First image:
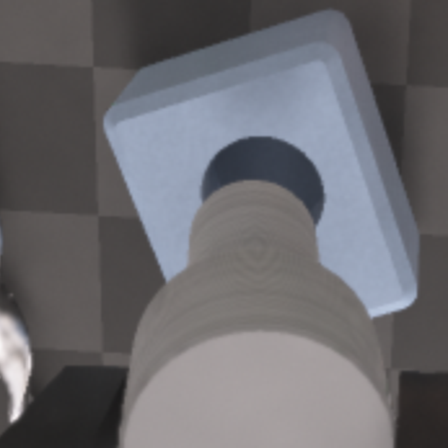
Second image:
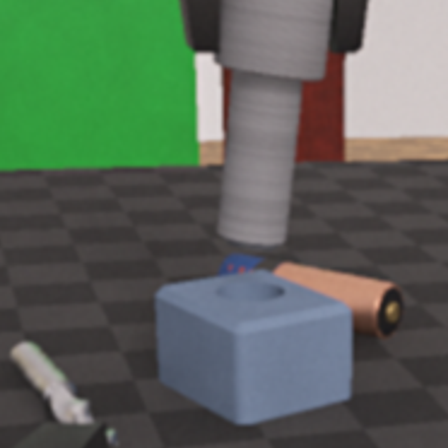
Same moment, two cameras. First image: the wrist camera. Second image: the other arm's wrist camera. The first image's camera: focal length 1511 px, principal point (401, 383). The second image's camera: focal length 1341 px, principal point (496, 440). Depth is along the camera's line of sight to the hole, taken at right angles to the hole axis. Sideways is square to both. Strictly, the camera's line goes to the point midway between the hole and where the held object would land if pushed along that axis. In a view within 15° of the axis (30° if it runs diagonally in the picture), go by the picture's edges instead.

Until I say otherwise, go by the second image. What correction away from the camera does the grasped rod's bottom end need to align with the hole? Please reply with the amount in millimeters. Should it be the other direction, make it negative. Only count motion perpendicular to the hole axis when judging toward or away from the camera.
1
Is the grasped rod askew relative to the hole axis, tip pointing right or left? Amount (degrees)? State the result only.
left, 7°
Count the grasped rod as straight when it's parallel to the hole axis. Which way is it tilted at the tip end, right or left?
left
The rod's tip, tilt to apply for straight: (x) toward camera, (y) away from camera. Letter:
y
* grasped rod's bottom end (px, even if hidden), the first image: (252, 235)
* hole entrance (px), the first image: (262, 196)
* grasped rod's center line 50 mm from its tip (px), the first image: (258, 418)
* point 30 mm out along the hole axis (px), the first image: (232, 282)
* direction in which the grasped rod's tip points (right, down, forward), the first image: [-0.10, -0.41, 0.91]
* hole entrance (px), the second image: (250, 291)
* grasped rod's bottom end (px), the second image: (250, 244)
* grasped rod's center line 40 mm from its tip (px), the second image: (269, 59)
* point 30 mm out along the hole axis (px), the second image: (247, 157)
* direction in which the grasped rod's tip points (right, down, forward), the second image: [-0.16, 0.93, 0.32]
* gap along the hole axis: 11 mm
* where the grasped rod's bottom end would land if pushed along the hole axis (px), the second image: (251, 293)
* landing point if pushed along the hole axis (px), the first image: (262, 206)
